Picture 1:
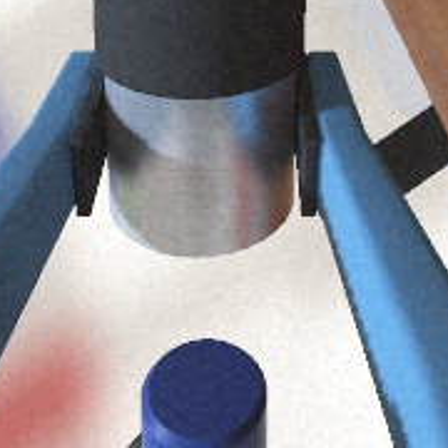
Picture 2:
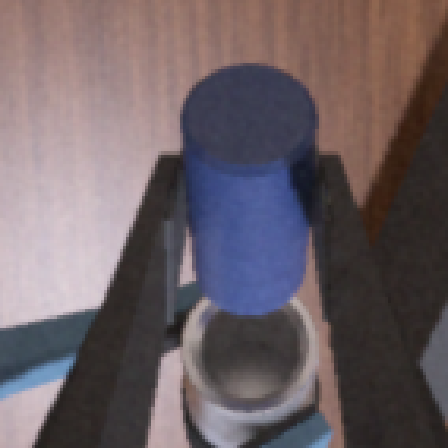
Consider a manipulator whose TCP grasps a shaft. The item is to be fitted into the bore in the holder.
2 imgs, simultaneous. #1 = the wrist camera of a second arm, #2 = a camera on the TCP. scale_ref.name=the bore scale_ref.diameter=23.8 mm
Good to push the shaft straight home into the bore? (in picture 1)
Yes. It's lined up and straight, so push it straight in.
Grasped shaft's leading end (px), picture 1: (204, 385)
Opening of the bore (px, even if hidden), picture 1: (202, 193)
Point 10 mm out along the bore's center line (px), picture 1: (203, 244)
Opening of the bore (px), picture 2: (250, 343)
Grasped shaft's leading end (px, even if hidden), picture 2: (249, 264)
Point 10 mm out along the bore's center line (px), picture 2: (250, 324)
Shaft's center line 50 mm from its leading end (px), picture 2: (249, 124)
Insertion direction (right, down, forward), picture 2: [-0.02, 0.69, 0.72]
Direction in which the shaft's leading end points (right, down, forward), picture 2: [-0.02, 0.69, 0.72]
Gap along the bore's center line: 38.9 mm
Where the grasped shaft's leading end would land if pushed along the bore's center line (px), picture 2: (250, 343)
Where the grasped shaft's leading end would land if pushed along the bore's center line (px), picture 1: (202, 193)

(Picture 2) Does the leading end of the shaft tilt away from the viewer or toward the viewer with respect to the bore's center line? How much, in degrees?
0°
